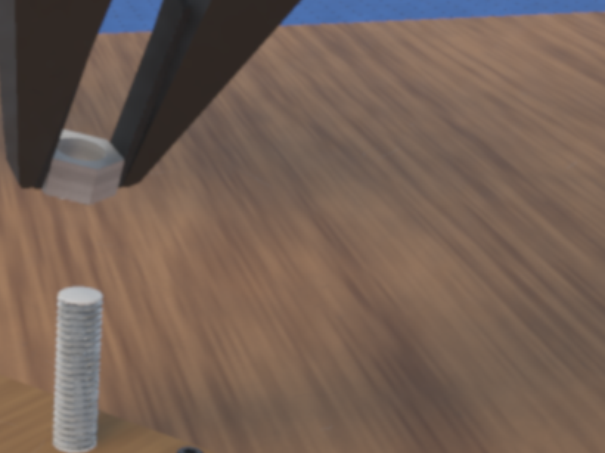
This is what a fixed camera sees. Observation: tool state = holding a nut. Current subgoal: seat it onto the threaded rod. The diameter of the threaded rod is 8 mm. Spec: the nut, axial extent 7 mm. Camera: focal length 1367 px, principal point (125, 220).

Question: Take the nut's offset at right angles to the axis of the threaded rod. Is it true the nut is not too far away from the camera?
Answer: Yes

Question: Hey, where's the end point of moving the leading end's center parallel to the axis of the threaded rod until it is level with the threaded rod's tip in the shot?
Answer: (68, 297)

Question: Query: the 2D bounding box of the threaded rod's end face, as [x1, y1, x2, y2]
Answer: [58, 286, 102, 302]

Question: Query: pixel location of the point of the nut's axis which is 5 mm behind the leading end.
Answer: (78, 158)

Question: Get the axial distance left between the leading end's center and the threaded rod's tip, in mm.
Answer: 19.9 mm

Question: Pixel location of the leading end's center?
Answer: (72, 185)

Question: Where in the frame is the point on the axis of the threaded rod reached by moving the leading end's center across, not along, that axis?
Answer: (84, 183)

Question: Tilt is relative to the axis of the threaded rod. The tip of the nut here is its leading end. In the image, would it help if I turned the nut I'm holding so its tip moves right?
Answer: Yes

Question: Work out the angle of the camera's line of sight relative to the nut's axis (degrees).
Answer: 65°

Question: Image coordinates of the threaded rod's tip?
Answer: (80, 294)

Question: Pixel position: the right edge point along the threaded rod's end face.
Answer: (102, 294)

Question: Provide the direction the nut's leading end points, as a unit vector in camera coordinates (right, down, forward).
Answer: [-0.22, 0.88, 0.43]

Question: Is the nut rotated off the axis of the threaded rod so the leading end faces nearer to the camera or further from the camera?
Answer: further

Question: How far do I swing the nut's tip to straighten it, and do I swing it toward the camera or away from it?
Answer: 9°, toward the camera

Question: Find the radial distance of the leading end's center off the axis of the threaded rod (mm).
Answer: 2.8 mm
